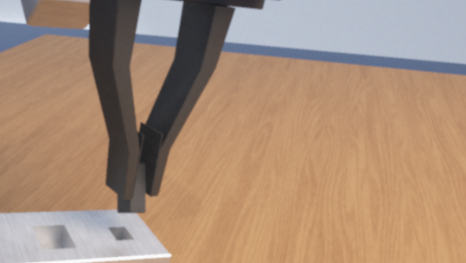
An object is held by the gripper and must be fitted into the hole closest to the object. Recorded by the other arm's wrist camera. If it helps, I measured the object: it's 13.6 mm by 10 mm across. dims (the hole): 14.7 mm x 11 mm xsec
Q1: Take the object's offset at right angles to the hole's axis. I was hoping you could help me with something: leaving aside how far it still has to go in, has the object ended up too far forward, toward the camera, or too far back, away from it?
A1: forward
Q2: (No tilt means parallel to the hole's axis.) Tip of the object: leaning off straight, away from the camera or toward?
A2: Toward
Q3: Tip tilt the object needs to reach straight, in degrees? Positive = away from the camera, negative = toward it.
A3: +27°
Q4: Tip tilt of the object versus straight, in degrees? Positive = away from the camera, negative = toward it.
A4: -27°
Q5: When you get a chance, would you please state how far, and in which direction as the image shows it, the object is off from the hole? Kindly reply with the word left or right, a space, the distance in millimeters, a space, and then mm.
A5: right 3.6 mm
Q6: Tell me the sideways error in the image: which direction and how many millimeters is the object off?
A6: Right, 3.6 mm
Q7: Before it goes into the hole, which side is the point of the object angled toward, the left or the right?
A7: It's angled toward the right.
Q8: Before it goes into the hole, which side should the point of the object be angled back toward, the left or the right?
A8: It should be angled back toward the left.
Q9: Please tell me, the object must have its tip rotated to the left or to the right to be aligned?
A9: To the left.
